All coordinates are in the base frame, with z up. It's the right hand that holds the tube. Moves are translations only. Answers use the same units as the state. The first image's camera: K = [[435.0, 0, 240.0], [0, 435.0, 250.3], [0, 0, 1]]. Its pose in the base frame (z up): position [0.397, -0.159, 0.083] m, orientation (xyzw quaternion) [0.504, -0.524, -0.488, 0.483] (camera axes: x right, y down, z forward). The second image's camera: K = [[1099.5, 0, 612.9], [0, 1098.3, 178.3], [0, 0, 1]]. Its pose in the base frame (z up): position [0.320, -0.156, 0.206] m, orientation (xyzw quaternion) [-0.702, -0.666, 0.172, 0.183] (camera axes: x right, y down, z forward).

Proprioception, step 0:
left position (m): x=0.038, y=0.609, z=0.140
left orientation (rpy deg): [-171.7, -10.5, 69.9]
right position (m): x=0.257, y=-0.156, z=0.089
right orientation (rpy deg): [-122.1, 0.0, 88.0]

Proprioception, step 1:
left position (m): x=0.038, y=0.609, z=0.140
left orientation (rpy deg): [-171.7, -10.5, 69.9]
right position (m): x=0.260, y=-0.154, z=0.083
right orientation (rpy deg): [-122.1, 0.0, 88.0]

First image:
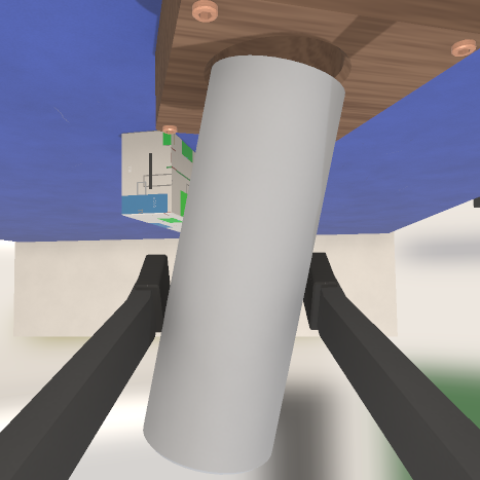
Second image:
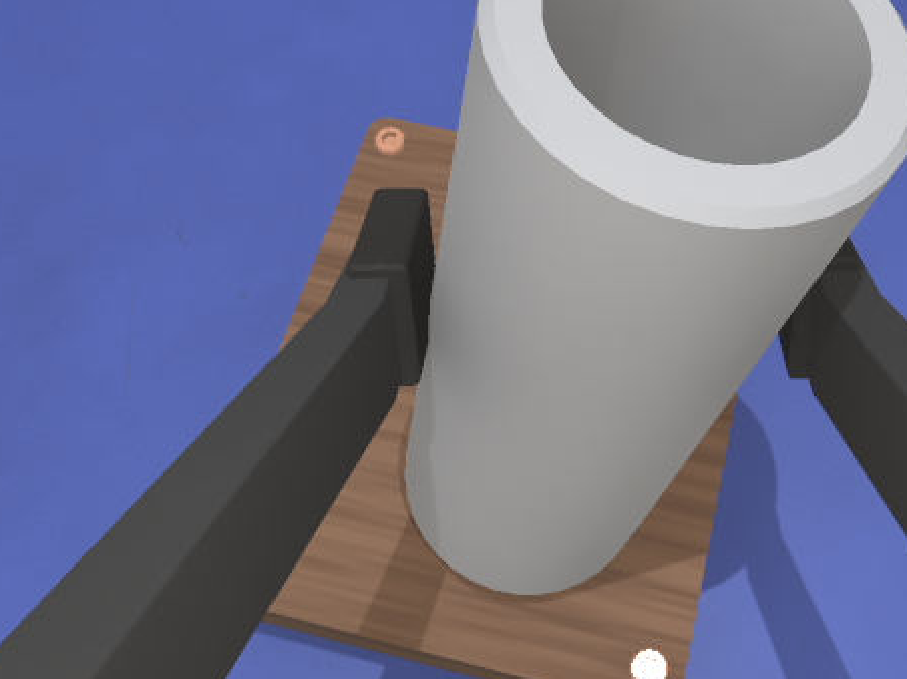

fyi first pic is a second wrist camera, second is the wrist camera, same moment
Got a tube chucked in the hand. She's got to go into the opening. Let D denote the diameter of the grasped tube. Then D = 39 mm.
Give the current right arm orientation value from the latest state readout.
[-122.1, 0.0, 88.0]
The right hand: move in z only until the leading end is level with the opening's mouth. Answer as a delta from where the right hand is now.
x=0.000, y=0.000, z=-0.005
